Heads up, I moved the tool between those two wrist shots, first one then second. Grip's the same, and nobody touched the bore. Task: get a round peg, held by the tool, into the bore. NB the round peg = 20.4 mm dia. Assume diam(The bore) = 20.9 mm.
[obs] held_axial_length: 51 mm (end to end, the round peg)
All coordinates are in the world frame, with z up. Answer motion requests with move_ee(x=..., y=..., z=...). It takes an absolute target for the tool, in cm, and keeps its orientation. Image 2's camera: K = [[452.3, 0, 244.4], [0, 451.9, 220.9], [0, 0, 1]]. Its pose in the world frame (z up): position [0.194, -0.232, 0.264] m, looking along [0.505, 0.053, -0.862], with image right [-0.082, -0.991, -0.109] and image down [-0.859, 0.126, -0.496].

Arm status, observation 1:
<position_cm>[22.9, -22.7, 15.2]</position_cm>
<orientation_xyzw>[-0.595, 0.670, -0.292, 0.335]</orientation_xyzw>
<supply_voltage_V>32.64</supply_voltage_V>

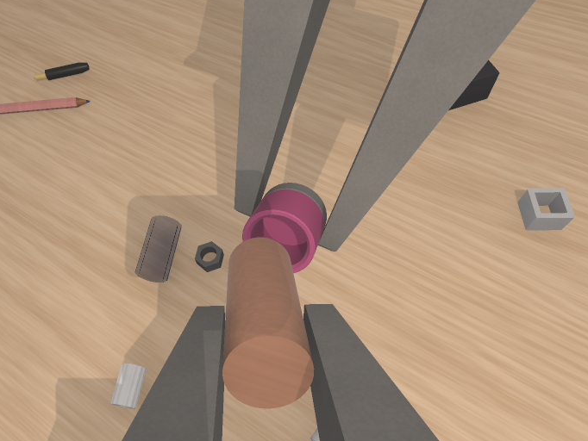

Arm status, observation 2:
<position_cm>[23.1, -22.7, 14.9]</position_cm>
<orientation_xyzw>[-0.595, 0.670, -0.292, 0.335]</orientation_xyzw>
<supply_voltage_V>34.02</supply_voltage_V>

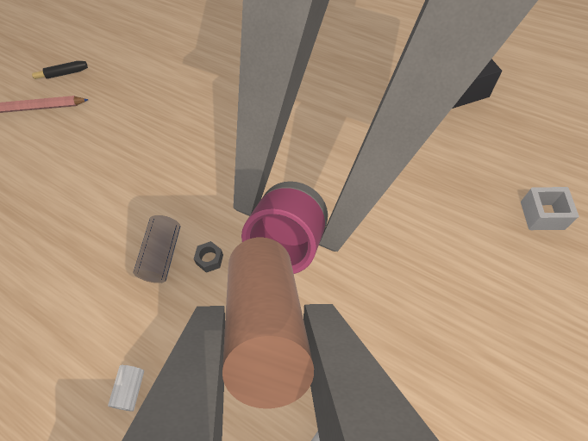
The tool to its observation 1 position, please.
move_ee(x=22.9, y=-22.7, z=15.2)
